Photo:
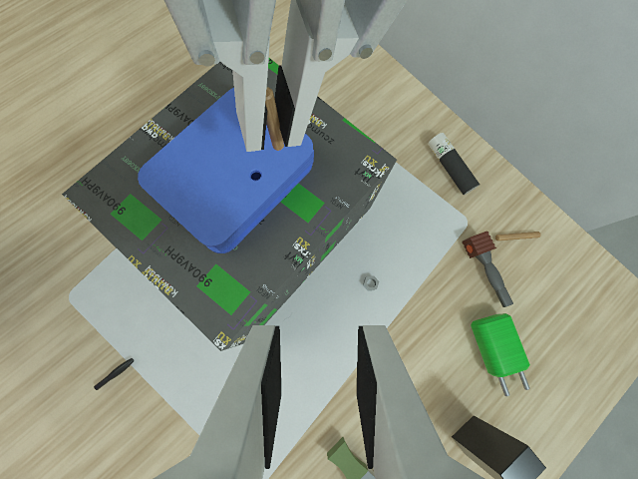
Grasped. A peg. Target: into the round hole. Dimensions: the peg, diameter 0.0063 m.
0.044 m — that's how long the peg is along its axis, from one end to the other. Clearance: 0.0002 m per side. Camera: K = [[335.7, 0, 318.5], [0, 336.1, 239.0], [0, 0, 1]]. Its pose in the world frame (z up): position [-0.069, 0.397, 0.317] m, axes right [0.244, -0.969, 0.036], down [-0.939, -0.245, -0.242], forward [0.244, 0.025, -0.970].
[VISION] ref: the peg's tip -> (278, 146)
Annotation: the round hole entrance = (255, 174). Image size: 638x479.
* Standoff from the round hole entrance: 26 mm
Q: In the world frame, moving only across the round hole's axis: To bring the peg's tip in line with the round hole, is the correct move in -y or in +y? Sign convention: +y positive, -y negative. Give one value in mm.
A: 14
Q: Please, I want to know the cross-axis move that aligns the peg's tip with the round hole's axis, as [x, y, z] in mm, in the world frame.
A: [-8.9, 14.1, 0.0]
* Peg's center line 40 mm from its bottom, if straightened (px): (270, 98)
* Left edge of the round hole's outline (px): (250, 176)
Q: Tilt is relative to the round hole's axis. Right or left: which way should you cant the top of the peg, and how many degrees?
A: Right, 2 degrees
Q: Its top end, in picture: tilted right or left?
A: left
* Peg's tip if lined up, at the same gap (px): (248, 154)
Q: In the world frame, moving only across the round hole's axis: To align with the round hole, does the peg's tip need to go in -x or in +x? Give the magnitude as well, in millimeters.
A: -x, 9 mm
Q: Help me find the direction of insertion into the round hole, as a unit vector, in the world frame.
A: [0.00, 0.00, -1.00]
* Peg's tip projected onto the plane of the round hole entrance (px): (281, 167)
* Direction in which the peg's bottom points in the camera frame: [0.01, 0.24, 0.97]
